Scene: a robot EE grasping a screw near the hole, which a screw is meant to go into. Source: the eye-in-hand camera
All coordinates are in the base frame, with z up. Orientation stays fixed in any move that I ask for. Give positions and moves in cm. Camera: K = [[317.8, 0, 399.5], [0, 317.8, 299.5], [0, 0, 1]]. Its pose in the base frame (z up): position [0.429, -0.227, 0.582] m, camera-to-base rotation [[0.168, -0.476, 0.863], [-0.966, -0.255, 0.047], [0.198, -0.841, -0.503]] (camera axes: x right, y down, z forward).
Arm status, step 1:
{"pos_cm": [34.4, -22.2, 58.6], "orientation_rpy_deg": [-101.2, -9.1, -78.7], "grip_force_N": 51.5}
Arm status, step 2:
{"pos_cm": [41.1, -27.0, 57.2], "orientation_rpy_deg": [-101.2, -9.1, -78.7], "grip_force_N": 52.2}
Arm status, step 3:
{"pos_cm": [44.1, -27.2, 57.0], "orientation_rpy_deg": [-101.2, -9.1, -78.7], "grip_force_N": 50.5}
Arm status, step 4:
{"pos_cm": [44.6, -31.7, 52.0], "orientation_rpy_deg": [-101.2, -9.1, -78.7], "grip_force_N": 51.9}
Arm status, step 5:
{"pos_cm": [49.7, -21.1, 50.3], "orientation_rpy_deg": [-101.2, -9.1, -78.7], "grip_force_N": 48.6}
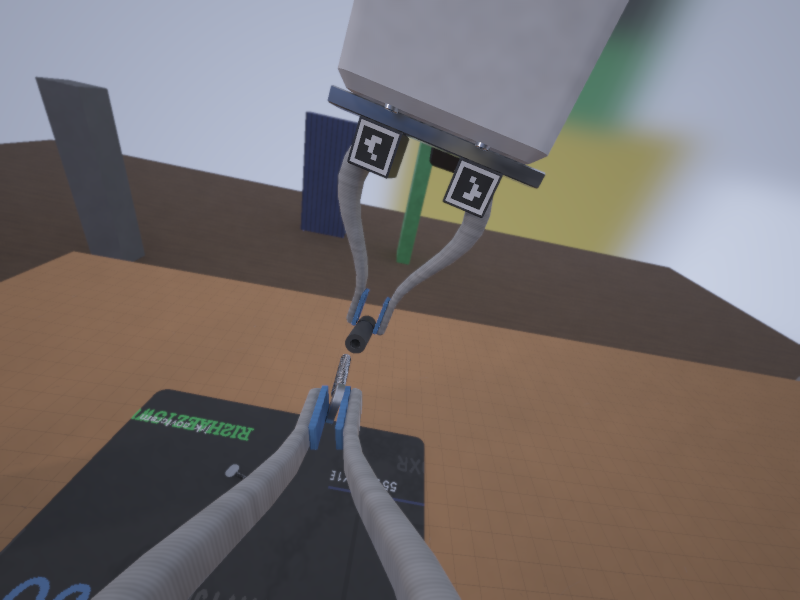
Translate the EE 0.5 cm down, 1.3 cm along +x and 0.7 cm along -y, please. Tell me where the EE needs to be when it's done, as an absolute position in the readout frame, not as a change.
[51.0, -21.8, 49.8]
